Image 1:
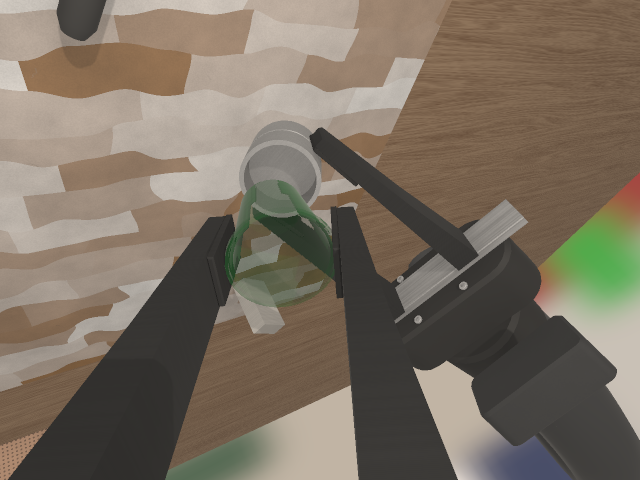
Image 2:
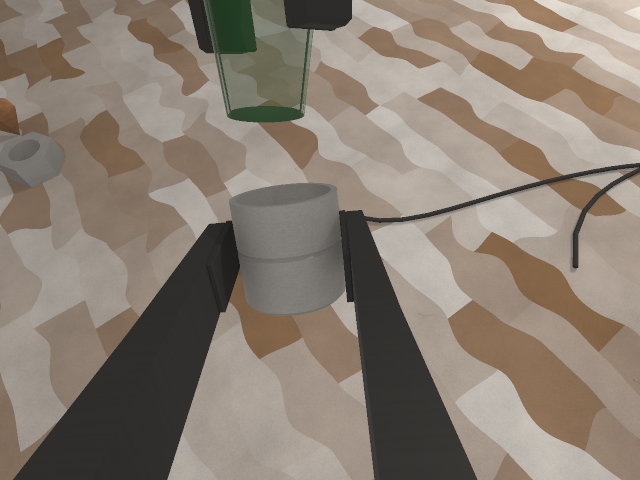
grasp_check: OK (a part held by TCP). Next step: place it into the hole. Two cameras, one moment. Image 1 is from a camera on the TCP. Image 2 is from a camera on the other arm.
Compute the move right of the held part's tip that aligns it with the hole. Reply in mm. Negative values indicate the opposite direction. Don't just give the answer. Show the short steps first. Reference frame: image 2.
Leading end at (266, 114), hole at (283, 193)
Gap along the axis ≈ 26.5 mm
Pushed straight in, it lands at (277, 194)
Its miss has a component of 6.3 px left
Scale that way ≈ 2.91 px/mm
Offset = 6.3 / 2.91 = 2.2 mm
Final answer: 2.2
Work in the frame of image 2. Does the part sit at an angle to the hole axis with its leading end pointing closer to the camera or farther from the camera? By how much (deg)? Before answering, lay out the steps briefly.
If it were straight, the part would be seen about 90° from end-on
It's seen about 80° from end-on
Its tail end leans 90 - 80 = 10° closer to the camera, so its leading end points farther from the camera
Final answer: 10° farther
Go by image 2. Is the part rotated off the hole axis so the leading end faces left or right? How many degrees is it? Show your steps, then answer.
Leading end at (266, 114)
30 mm back along its center line: (261, 9)
If it were straight, that would be at (251, 12)
The difference has a component of 9.7 px right
At about 3.37 px/mm, that's 9.7 / 3.37 = 2.9 mm
Its tail end leans asin(2.9 / 30) = 6° that way, so its leading end points left
Final answer: 6° left
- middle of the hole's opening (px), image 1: (280, 180)
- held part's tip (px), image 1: (272, 208)
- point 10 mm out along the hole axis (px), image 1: (278, 188)
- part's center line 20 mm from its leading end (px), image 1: (277, 232)
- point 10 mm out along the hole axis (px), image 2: (279, 164)
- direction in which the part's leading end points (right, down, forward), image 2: [-0.01, 0.90, 0.44]
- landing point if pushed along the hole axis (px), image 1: (278, 184)
